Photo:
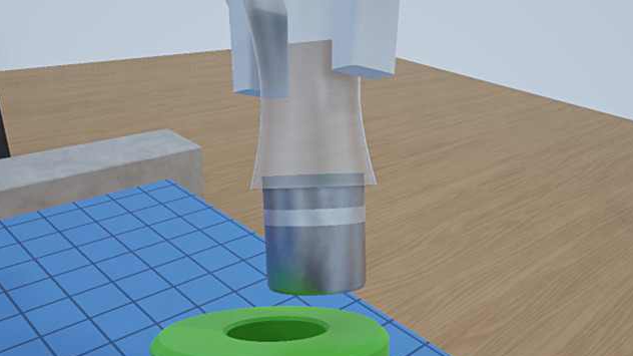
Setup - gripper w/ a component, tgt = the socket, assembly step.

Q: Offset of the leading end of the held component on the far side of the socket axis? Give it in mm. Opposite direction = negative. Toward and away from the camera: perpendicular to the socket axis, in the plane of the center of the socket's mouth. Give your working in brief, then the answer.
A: Tip at (316, 286), socket at (276, 327)
Gap along the axis ≈ 11.1 mm
Pushed straight in, it lands at (317, 327)
Its miss has a component of 0.5 px closer to the camera
Scale that way ≈ 0.89 px/mm
Offset = 0.5 / 0.89 = 0.6 mm
Answer: -0.6

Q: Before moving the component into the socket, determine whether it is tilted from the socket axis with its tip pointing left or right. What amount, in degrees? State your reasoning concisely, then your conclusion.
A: Tip at (316, 286)
50 mm back along its center line: (310, 91)
If it were straight, that would be at (312, 91)
The difference has a component of 2.8 px left
At about 3.95 px/mm, that's 2.8 / 3.95 = 0.7 mm
Its tail end leans asin(0.7 / 50) = 1° that way, so its tip points right
Answer: 1° right

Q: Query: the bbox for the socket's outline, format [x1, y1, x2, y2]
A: [226, 316, 326, 340]

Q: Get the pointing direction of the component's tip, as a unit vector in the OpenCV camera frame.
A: [0.03, 0.99, 0.15]
